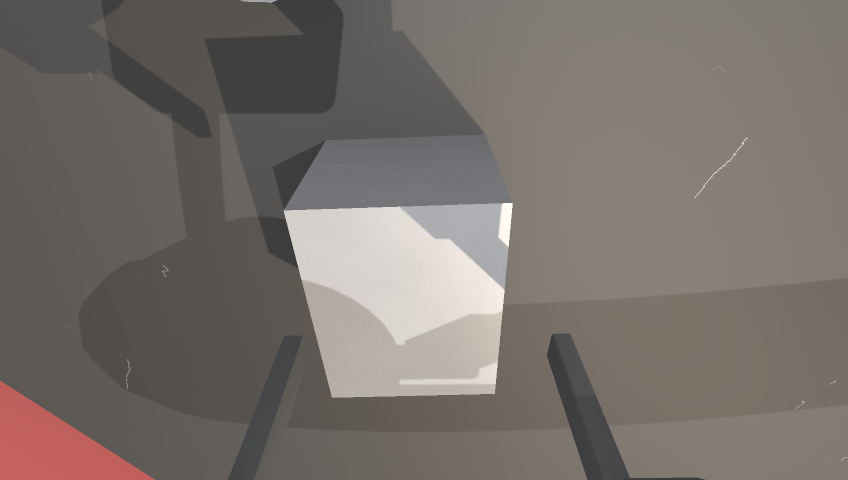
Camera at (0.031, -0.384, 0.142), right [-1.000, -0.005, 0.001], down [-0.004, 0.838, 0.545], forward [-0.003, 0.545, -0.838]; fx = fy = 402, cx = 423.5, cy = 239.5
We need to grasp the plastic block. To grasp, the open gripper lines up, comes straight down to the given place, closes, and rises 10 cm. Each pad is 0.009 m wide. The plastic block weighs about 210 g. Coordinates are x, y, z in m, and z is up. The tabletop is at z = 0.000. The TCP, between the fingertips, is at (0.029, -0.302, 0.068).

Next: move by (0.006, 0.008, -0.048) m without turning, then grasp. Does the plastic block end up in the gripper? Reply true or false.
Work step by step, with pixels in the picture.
Open fingertips: (324, 264) and (495, 263)
Their height above the table: 0.019 m
Way in: clear.
The fingers overlap it by 0.033 m from their tips.
Width at the pads: 0.057 m
Once gripped, the pads press on it head-on.
Weight: about 210 g
Center of mass: (409, 265), 0.004 m horizontally from the middle of where it's gripped
The pads can hold that.
Answer: true
